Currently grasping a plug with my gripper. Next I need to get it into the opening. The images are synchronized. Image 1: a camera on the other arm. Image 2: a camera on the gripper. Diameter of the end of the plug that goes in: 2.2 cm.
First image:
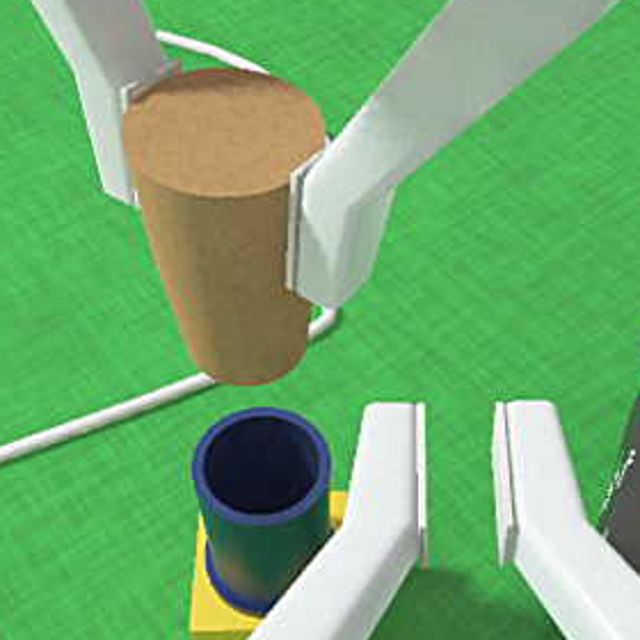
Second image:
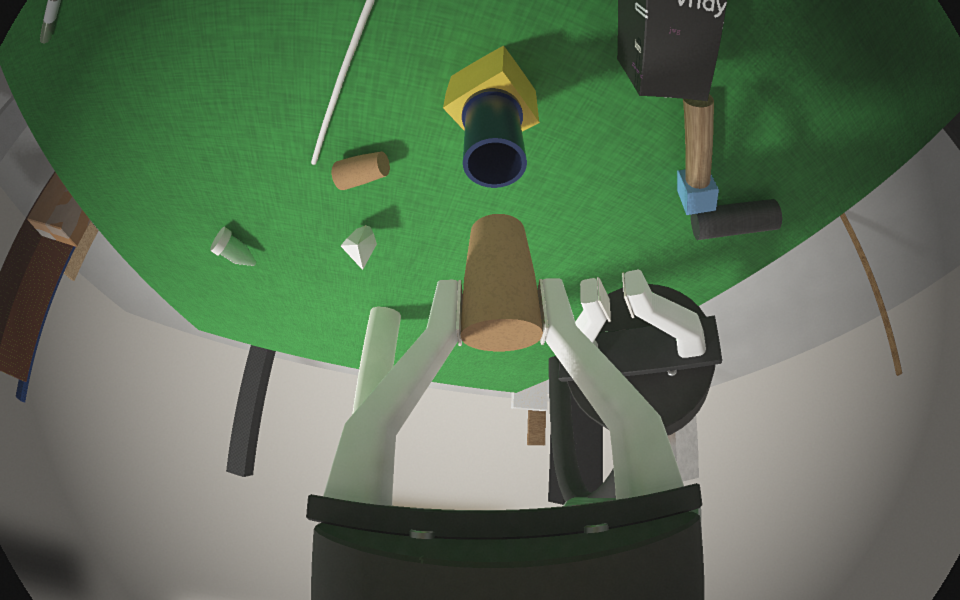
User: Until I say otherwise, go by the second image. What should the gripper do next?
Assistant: It's lined up and straight, so guide it straight in.
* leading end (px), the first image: (248, 339)
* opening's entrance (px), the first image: (262, 463)
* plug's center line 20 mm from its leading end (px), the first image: (237, 244)
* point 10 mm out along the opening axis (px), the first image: (259, 435)
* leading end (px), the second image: (497, 232)
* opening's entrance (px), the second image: (494, 164)
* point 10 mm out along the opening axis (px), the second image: (495, 179)
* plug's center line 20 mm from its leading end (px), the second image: (499, 281)
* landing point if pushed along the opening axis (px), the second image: (494, 164)
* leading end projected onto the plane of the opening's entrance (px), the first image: (261, 463)
